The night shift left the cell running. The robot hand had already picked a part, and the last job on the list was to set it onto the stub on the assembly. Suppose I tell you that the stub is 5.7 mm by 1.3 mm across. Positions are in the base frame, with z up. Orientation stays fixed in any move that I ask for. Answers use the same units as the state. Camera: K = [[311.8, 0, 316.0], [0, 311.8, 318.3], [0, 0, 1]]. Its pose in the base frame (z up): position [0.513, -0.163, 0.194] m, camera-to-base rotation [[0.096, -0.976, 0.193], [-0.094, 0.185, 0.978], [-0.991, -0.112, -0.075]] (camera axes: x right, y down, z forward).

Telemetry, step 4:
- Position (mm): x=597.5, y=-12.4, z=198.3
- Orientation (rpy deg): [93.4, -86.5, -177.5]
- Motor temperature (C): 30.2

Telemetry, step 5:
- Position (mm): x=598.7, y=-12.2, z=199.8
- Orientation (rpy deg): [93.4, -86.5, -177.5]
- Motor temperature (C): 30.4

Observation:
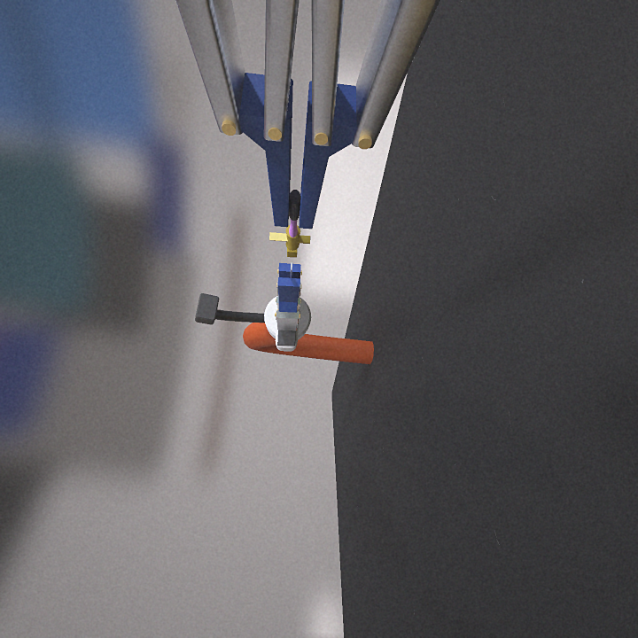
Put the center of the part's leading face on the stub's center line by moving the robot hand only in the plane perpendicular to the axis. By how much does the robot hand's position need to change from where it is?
x=0.0, y=0.0, z=0.0
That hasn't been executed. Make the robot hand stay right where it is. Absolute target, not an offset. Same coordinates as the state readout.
x=598.7, y=-12.2, z=199.8
